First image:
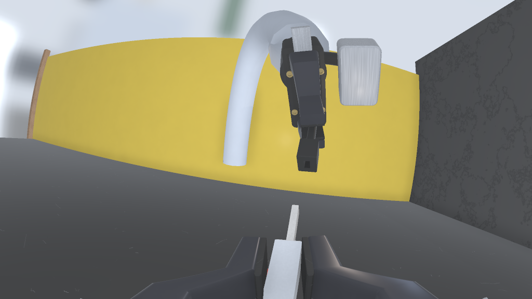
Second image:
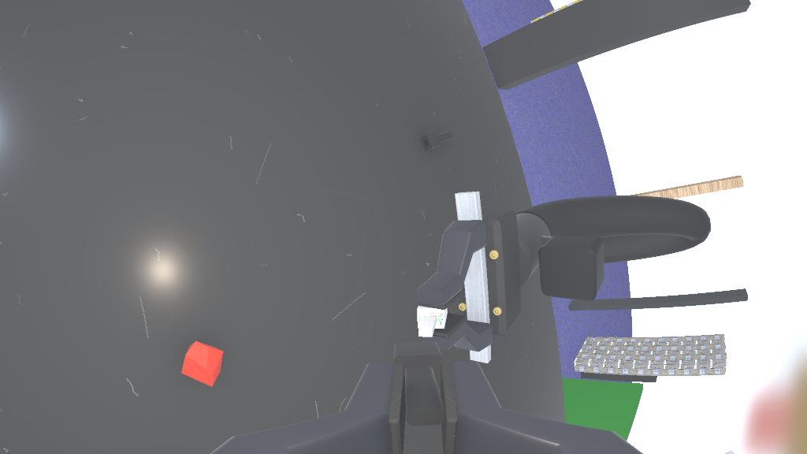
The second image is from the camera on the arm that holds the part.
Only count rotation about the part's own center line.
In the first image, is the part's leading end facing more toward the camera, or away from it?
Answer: toward

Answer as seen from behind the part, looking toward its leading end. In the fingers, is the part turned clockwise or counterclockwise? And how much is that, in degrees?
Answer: 0 degrees

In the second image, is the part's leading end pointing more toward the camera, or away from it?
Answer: away

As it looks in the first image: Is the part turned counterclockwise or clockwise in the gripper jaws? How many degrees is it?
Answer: 0 degrees
